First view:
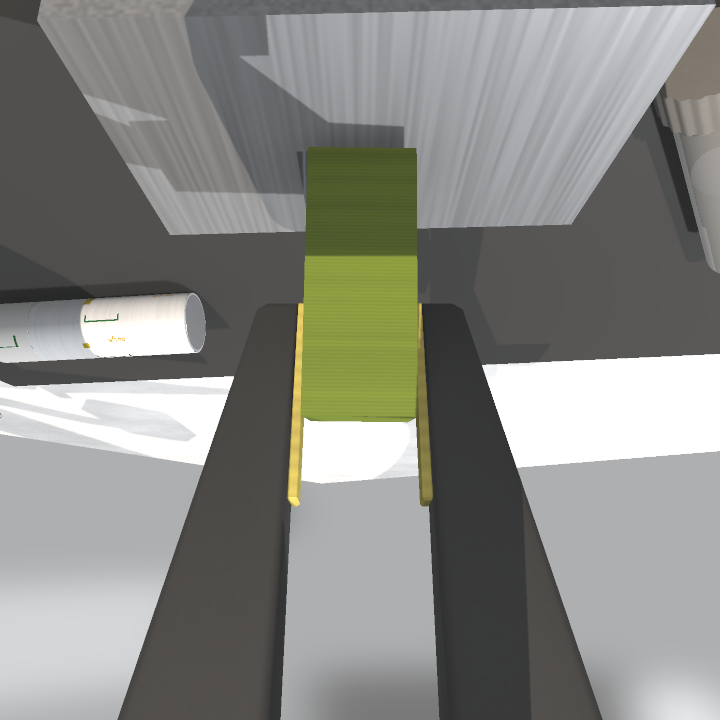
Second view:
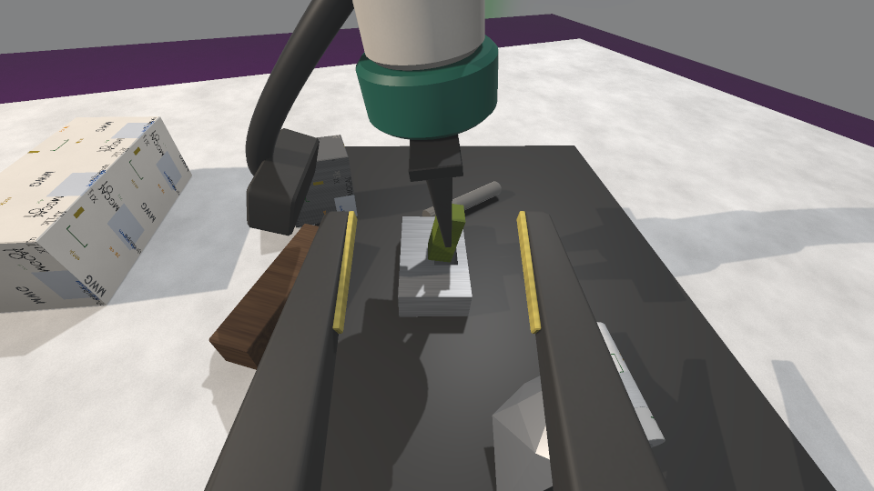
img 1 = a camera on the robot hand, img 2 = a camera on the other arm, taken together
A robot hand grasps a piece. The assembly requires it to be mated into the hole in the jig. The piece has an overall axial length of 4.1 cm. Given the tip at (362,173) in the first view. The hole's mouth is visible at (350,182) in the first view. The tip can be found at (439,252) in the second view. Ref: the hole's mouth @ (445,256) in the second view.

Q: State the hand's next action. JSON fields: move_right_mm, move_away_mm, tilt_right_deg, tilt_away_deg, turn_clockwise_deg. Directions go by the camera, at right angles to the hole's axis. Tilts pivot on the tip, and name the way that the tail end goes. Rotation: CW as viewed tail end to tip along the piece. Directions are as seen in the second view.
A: {"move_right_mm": 5.1, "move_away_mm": -1.4, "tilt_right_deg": -9, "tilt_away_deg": 1, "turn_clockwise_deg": 0}

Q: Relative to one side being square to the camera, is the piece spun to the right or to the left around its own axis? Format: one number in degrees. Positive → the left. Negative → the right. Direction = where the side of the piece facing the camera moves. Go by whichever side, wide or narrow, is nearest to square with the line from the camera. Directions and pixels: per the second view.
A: -15
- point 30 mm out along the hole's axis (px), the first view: (355,340)
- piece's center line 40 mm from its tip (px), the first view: (359,410)
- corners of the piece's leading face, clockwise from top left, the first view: (307,146), (416,148), (407,196), (316,195)
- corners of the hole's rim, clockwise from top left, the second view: (433,247), (456,247), (458,265), (434,264)
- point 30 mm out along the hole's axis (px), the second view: (448,226)
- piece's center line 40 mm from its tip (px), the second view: (451,213)
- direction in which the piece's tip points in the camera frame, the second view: [-0.21, 0.67, 0.72]
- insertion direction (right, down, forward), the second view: [-0.05, 0.70, 0.71]
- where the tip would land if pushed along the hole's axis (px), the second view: (438,254)
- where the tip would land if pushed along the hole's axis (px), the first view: (361,164)
